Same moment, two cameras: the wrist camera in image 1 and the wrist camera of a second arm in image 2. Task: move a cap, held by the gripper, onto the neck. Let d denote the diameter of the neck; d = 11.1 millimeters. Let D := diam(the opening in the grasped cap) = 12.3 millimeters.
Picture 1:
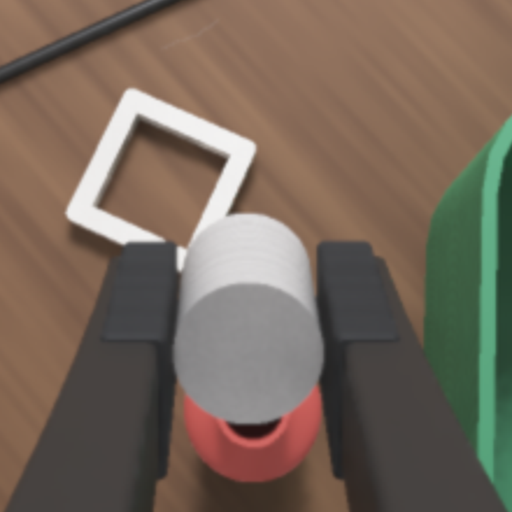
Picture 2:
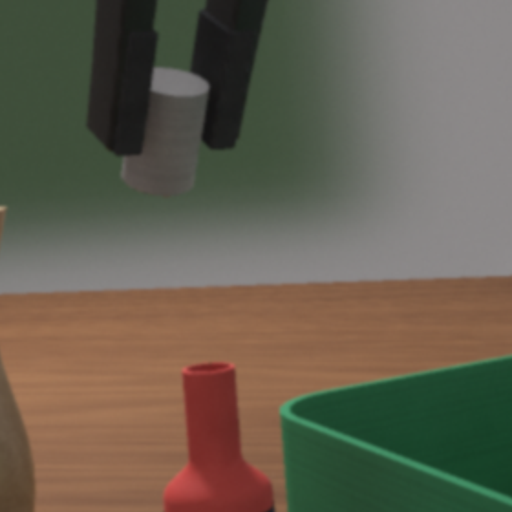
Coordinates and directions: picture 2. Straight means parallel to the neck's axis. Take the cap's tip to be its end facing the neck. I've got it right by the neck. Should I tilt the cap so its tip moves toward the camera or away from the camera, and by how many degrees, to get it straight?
Tip toward the camera, 23.7°
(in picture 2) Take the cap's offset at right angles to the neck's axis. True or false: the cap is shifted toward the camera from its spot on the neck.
False
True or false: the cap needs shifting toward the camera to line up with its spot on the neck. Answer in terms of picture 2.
True
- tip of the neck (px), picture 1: [253, 408]
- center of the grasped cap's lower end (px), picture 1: [246, 274]
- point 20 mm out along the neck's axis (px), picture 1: [253, 408]
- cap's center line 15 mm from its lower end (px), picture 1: [247, 323]
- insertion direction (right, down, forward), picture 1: [0.01, 0.29, 0.96]
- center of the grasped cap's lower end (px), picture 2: [157, 180]
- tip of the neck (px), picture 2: [208, 367]
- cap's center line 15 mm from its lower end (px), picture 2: [166, 116]
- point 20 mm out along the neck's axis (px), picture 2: [200, 271]
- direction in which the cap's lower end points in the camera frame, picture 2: [-0.17, 0.90, 0.41]
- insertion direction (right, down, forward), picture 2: [0.08, 1.00, 0.04]
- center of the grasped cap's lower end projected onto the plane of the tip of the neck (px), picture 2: [171, 359]
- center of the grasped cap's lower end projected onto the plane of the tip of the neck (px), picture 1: [246, 301]
